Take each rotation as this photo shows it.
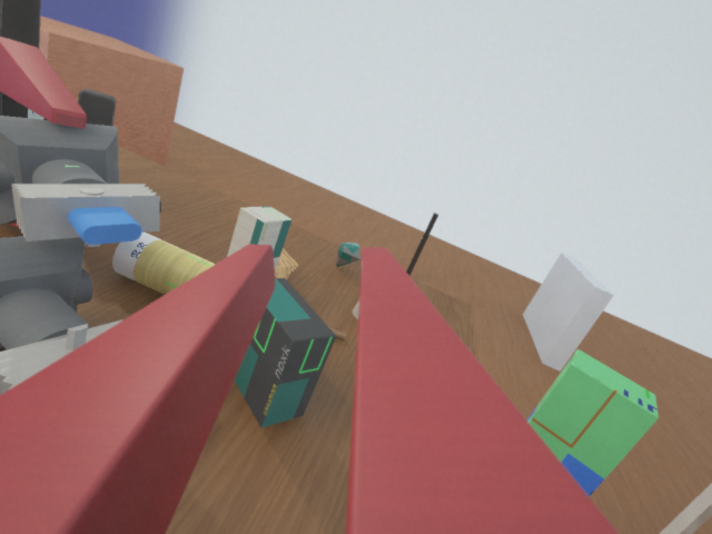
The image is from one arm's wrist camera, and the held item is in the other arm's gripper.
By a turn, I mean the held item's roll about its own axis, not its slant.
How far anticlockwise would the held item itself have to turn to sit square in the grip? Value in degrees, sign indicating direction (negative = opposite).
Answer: -7
